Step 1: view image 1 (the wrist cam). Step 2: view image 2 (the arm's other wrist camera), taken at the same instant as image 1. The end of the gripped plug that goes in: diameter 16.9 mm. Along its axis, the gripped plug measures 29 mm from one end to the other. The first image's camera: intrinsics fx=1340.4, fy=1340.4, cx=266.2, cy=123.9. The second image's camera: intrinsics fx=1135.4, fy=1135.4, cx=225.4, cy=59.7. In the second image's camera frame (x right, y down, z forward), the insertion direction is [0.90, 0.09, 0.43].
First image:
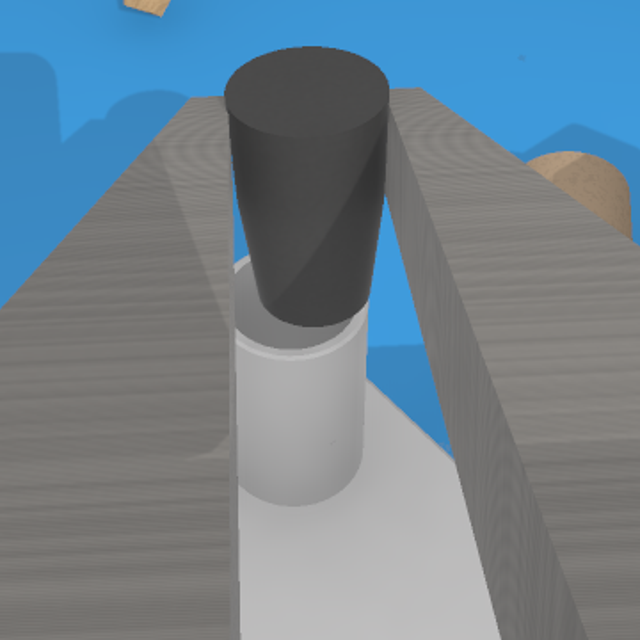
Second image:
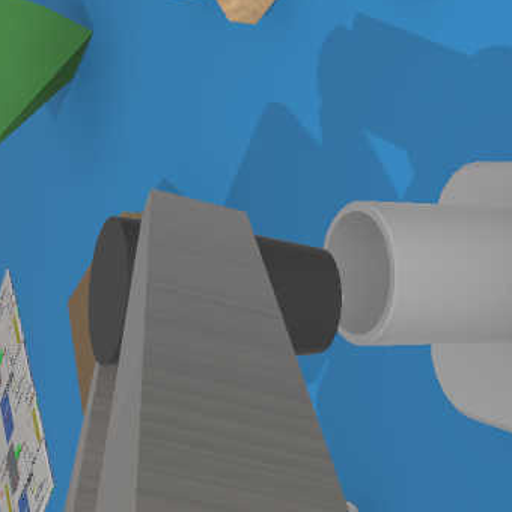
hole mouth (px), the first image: (291, 298)
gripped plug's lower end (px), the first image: (314, 288)
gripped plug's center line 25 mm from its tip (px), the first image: (307, 117)
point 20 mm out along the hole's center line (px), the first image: (289, 185)
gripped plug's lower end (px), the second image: (318, 300)
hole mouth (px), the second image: (355, 272)
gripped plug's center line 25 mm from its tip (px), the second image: (135, 291)
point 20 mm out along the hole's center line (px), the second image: (229, 271)
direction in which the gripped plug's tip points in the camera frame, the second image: [0.93, 0.12, 0.34]
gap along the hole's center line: 10.9 mm
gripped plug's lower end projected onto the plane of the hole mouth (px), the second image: (388, 300)
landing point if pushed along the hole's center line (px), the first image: (314, 347)
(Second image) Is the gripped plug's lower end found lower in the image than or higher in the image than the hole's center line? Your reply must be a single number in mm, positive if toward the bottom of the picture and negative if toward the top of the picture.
3.8
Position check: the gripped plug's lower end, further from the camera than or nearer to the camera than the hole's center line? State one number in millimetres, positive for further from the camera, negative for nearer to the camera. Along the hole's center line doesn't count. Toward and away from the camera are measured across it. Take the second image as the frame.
-8.0
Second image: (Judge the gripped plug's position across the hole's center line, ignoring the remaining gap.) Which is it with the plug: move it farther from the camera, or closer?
Move it farther from the camera, 8.0 mm.
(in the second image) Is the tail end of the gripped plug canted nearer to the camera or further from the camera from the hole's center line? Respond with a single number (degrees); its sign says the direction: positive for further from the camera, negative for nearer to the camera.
4.9
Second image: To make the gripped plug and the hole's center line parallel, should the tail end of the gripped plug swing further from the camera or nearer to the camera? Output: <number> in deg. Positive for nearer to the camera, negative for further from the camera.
4.9
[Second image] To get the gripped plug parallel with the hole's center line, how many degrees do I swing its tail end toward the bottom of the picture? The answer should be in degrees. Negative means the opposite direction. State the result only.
2.6
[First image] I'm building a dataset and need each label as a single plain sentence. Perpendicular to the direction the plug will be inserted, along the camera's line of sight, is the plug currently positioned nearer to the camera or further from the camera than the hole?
It is positioned nearer to the camera.
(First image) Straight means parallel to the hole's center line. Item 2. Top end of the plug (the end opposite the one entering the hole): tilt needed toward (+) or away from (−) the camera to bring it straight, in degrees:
5.4°
